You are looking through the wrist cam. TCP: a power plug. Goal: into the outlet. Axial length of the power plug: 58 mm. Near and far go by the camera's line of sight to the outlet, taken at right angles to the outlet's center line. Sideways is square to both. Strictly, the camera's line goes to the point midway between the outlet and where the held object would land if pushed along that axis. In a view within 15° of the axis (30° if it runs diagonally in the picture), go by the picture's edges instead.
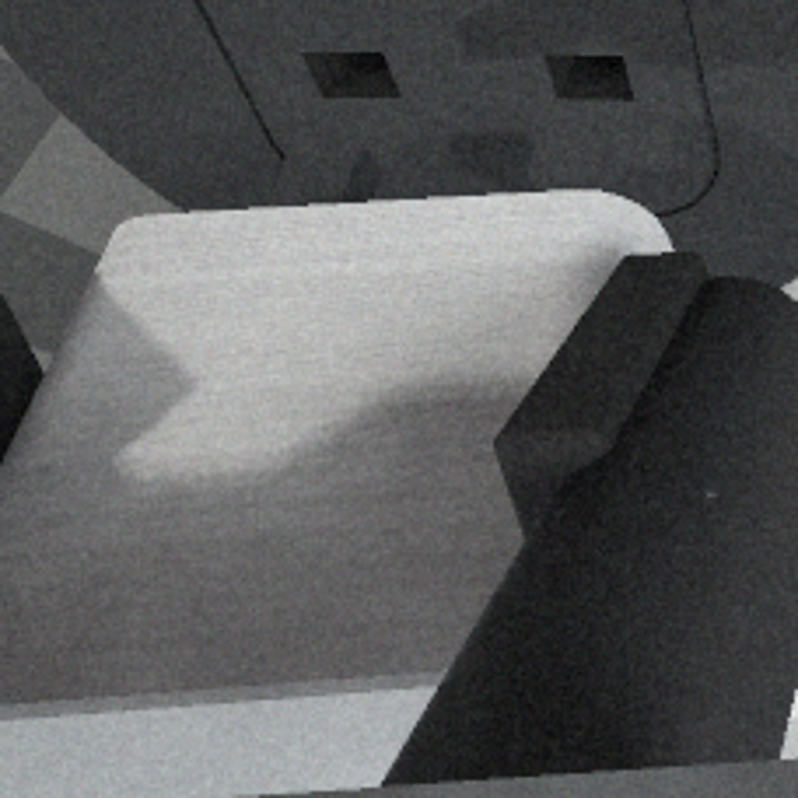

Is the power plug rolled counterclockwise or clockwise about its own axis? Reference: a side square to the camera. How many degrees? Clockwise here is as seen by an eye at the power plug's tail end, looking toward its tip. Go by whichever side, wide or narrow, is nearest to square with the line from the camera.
Counterclockwise, 33 deg
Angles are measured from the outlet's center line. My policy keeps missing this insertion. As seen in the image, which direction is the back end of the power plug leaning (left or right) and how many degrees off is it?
Right, 6 degrees
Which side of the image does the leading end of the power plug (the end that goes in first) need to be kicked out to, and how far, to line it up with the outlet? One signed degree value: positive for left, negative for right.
-6°
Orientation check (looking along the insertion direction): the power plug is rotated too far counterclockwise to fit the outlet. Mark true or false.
True
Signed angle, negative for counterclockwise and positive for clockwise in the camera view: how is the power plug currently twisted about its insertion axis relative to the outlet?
-4°
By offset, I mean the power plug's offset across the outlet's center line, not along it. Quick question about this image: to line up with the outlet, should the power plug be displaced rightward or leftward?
It should be displaced leftward.
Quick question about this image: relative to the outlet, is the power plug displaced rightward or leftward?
It's displaced rightward.
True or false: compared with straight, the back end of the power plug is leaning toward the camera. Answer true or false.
false
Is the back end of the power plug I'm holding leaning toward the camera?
No.
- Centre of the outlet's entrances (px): [472, 76]
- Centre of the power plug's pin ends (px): [461, 148]
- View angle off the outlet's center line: 39 deg
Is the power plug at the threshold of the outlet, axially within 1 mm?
No
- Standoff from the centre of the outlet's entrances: 9.4 mm
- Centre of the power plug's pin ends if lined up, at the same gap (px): [443, 134]
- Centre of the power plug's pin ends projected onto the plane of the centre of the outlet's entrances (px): [488, 90]
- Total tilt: 8 deg
